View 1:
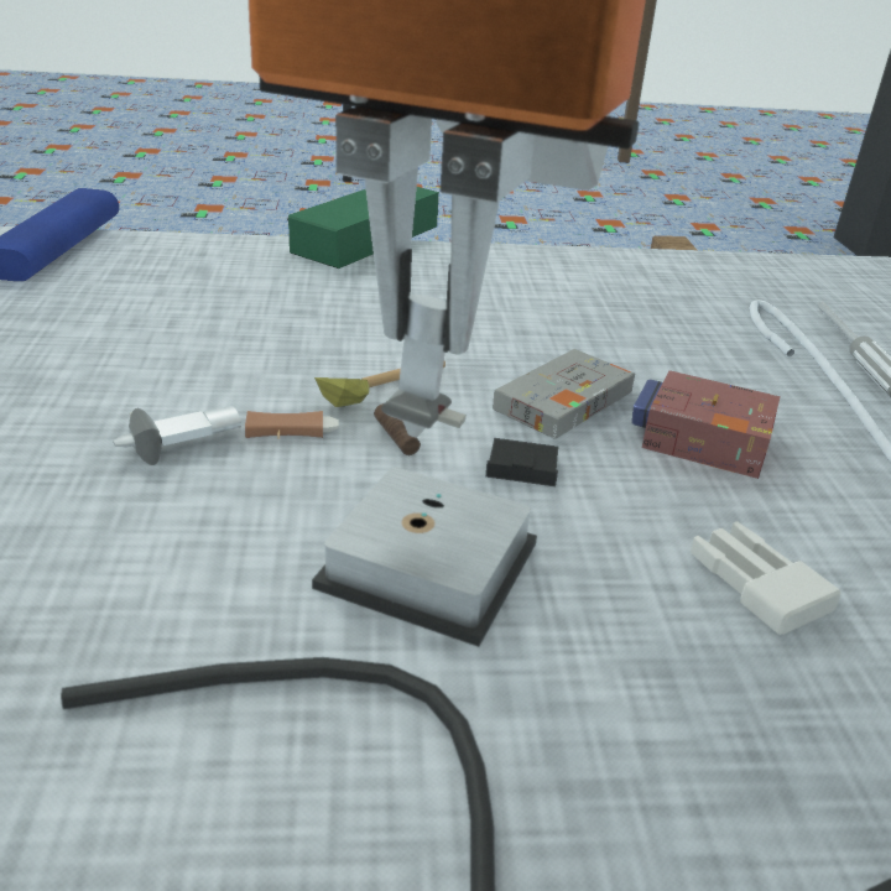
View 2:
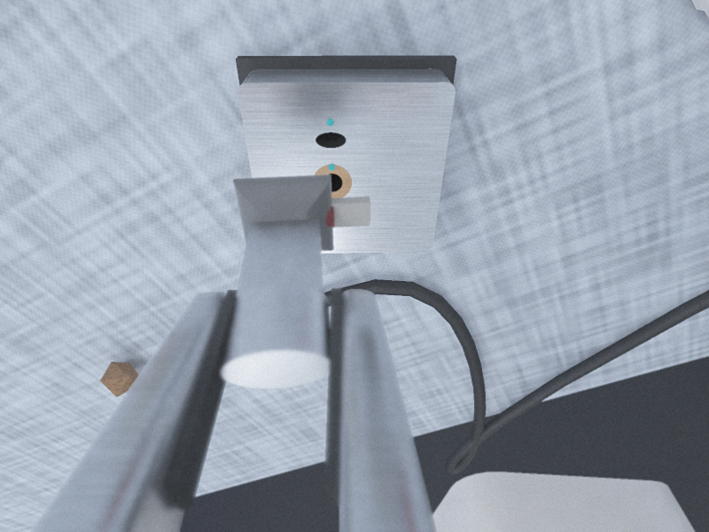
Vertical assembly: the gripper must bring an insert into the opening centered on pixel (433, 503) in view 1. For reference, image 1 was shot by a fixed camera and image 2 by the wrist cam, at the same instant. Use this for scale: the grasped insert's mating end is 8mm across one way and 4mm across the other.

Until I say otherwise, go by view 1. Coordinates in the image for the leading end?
[413, 435]
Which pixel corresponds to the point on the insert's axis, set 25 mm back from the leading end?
[421, 373]
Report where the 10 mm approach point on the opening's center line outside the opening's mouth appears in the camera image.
[434, 481]
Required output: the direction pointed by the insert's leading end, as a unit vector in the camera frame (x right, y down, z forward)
[-0.13, 0.82, 0.56]
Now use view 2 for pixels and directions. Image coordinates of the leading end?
[289, 188]
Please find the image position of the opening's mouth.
[330, 140]
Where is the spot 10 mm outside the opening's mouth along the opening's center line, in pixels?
[329, 154]
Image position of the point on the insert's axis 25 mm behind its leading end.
[284, 252]
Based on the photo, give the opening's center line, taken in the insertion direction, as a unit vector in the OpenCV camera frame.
[-0.02, -0.62, 0.79]
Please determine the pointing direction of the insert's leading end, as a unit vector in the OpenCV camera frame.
[-0.09, -0.62, 0.78]
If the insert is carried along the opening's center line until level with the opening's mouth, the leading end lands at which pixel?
[299, 142]
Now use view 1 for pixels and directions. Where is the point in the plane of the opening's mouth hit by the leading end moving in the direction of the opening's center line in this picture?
[410, 497]
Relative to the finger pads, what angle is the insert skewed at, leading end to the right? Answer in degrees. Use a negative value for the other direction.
-4
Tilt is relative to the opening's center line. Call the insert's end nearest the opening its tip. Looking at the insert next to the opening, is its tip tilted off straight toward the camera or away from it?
Its tip is tilted off away from the camera.
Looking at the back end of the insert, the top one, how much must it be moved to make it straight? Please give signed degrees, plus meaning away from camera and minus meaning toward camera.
+2°
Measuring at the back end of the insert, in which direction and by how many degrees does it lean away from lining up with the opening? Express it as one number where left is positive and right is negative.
-4°
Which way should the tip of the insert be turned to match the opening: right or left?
Right
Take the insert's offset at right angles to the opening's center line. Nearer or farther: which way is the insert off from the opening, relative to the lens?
Farther
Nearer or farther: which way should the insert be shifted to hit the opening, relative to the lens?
Nearer
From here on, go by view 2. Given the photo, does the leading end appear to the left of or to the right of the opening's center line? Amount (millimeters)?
left, 8.7 mm
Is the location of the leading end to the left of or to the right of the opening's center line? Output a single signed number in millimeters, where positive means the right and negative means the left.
-8.7
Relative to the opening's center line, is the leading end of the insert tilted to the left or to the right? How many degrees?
left, 4°
